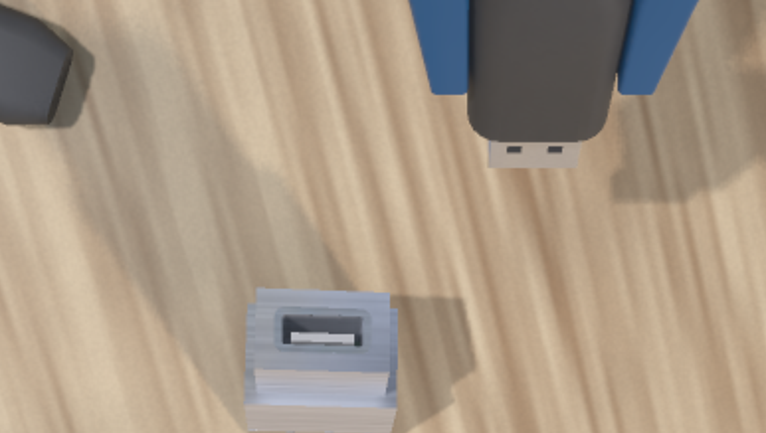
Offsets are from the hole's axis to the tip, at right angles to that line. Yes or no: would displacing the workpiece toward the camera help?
Yes

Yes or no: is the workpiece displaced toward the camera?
No

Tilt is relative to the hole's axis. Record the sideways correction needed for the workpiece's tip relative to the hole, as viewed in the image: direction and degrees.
Left, 6°

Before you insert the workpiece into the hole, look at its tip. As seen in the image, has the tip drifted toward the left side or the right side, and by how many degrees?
The right side, 6 degrees

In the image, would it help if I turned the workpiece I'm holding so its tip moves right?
No

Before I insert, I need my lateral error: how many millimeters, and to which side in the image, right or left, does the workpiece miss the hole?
24 mm, right

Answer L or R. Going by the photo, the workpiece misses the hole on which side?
R

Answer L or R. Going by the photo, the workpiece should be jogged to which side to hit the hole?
L
